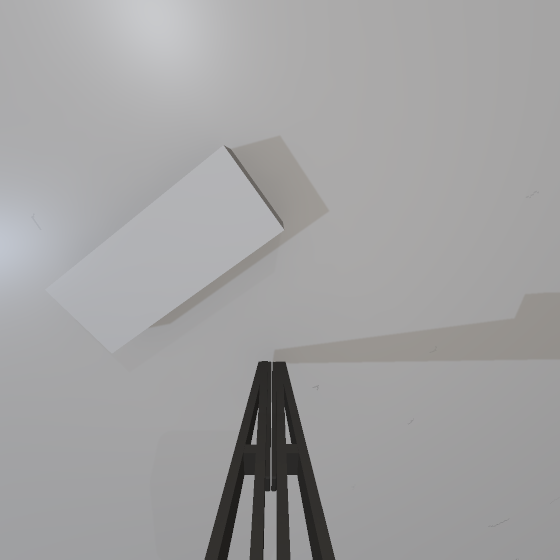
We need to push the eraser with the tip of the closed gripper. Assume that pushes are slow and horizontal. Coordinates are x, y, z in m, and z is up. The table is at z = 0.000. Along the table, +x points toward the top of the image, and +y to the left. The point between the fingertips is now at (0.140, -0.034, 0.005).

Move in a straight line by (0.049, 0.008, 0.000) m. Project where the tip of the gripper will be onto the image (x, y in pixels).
(240, 204)

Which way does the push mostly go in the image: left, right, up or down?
up

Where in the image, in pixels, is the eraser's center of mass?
(169, 254)

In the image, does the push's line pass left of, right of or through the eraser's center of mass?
Right of it

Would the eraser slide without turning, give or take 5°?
No

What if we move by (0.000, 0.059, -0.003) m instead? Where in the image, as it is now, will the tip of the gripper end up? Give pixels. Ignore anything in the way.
(83, 365)

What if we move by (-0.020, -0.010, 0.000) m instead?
(303, 418)

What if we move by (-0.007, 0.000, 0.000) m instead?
(272, 387)

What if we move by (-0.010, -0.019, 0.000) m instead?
(332, 392)

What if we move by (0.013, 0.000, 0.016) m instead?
(271, 360)
